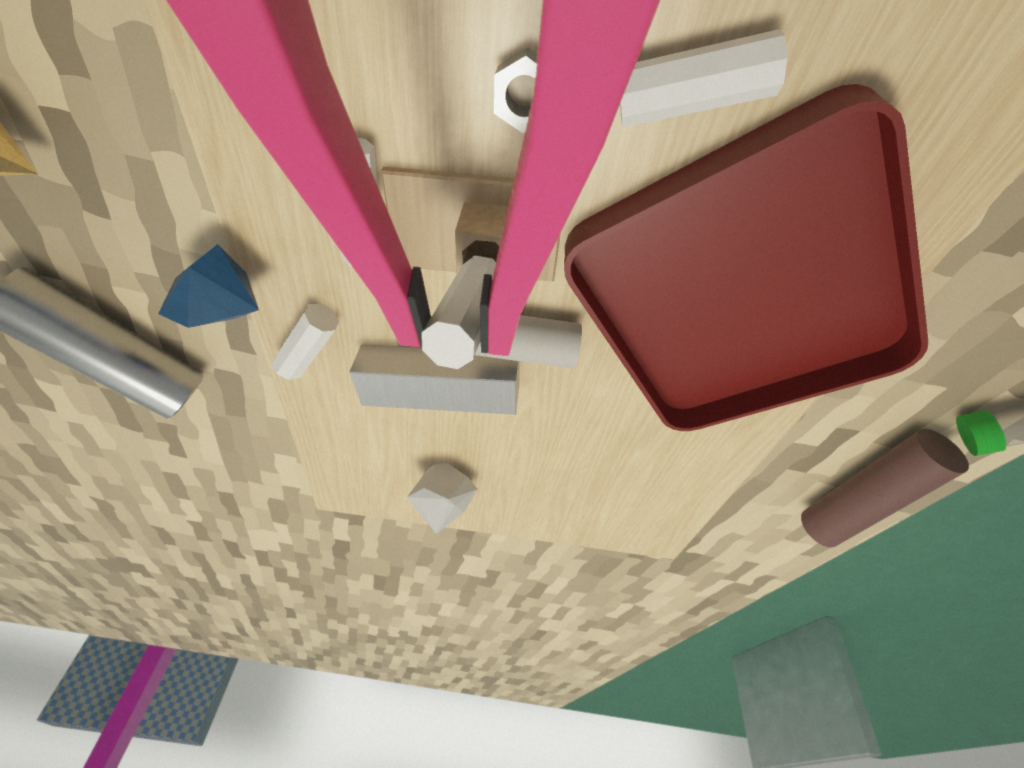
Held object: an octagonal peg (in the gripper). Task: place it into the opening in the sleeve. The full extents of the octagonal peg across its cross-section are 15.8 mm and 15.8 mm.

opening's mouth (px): [485, 261]
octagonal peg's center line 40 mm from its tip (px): [453, 334]
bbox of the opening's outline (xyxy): [462, 240, 508, 280]
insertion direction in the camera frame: [0.09, -0.73, 0.67]
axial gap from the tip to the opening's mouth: 5.5 mm
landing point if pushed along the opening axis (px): [484, 268]
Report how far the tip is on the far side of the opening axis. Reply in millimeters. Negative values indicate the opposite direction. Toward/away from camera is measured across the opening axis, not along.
3.2
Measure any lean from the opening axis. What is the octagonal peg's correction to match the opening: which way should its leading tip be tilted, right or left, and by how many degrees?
Left, 7 degrees
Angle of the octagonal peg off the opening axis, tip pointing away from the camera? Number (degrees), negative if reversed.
7
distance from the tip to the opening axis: 3.2 mm
